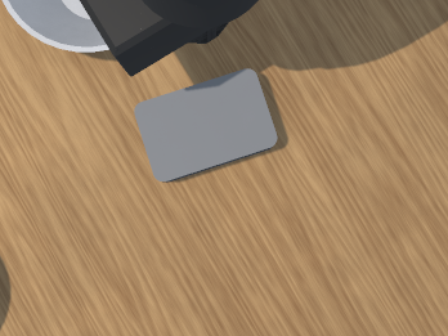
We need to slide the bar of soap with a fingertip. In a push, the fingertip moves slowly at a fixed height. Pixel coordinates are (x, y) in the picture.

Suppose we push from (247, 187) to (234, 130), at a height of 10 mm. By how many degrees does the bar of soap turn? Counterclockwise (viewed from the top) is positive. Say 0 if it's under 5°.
23

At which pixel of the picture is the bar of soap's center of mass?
(206, 126)

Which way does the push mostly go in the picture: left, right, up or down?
up
